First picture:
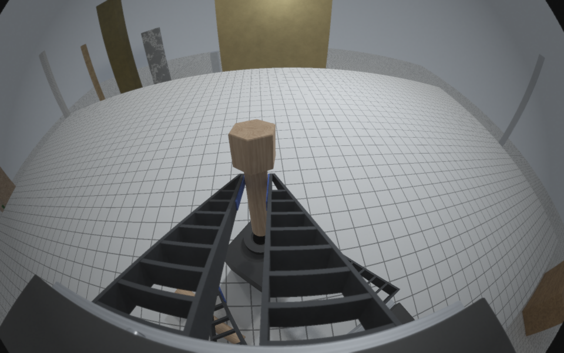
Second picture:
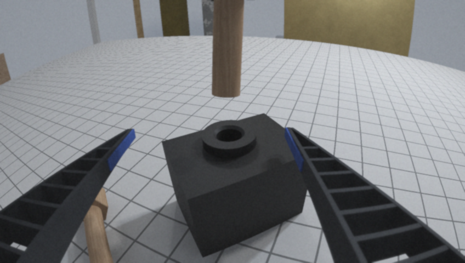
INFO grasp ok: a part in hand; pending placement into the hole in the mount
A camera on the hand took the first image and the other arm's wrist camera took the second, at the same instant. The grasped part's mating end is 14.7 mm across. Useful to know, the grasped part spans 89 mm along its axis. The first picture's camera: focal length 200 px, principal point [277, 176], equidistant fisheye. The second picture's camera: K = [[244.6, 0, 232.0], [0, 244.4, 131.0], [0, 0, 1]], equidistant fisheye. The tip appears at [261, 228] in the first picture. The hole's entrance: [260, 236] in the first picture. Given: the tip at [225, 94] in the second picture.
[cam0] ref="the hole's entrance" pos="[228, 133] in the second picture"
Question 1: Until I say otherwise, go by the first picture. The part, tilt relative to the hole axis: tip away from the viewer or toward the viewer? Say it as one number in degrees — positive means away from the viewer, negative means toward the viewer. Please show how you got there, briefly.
If it were straight, the part would be seen about 27° from end-on
It's seen about 36° from end-on
Its tail end leans 36 - 27 = 9° away from the viewer, so its tip points toward the viewer
Answer: -9

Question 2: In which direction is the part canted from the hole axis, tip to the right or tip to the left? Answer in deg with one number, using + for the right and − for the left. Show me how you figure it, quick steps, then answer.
Tip at [261, 228]
50 mm back along its center line: [256, 183]
If it were straight, that would be at [255, 192]
The difference has a component of 2.3 px to the right
At about 1.58 px/mm, that's 2.3 / 1.58 = 1.5 mm
Its tail end leans asin(1.5 / 50) = 2° that way, so its tip points to the left
Answer: -2

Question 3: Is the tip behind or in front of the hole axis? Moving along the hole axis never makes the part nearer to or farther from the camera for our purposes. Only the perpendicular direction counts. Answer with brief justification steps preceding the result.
The first picture: tip at [261, 228], hole at [260, 236]
The second picture: tip at [225, 94], hole at [228, 133]
Let g be the gap along the axis, d the offset away from the first picture's camera, and s the offset to the right in the first picture
s ≈ 1.7 mm
In the first picture it looks 6.3 mm out along the axis: 0.42 g + 0.91 d - 0.01 s = 6.3
In the second picture it looks 20.1 mm out along the axis: 0.85 g + 0.49 d - 0.18 s = 20.1
Solving: g = 27.3 mm, d = -5.6 mm
Answer: in front
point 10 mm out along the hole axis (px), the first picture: [259, 232]
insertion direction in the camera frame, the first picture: [0.00, 0.66, 0.75]
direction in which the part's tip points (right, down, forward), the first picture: [0.00, 0.78, 0.63]
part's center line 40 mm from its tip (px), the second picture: [228, 15]
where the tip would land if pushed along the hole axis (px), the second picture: [228, 138]
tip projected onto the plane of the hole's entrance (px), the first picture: [263, 241]
